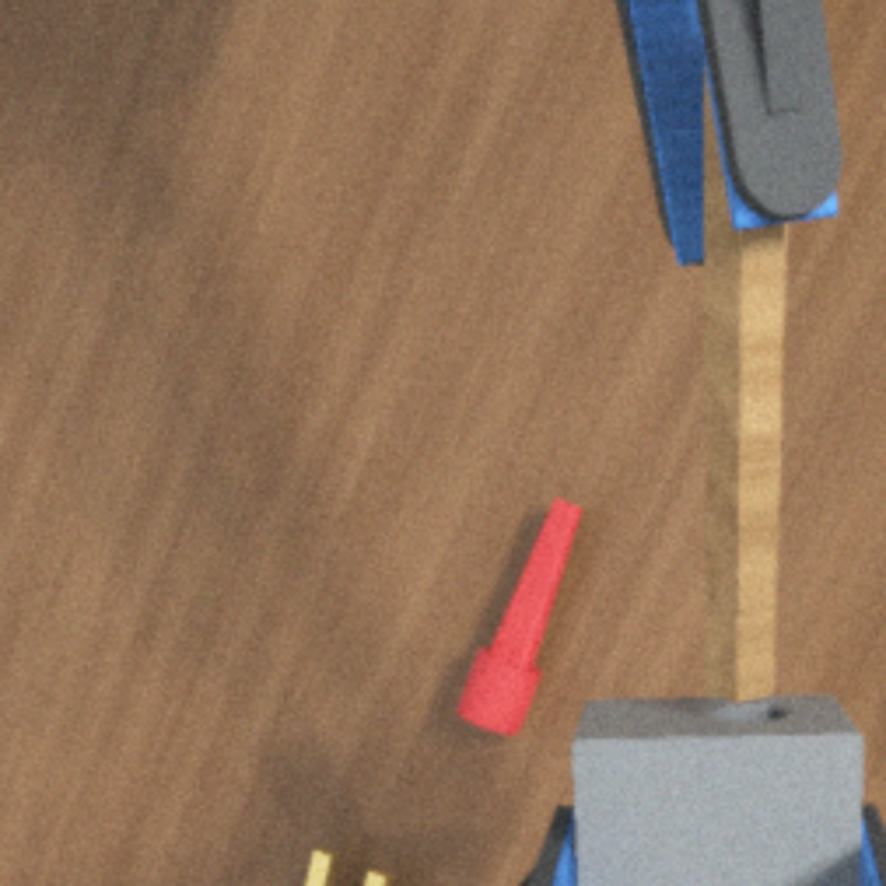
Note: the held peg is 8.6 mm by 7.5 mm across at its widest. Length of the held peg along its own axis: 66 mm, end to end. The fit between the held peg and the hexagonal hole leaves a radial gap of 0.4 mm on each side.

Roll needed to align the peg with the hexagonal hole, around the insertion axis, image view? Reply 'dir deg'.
cw 21

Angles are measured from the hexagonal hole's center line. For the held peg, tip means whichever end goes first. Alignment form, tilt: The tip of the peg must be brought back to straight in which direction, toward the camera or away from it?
The tip must be brought back 15° toward the camera.

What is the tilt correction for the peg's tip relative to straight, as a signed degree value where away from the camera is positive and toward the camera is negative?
-15°

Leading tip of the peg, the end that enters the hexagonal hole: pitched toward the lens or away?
Away

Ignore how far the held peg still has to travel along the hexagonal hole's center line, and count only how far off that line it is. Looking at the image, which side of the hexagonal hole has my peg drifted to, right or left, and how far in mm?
Left, 1.1 mm

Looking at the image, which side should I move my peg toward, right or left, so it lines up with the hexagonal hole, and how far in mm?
Right, 1.1 mm

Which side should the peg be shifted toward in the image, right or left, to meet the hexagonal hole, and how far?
Right, 1.1 mm
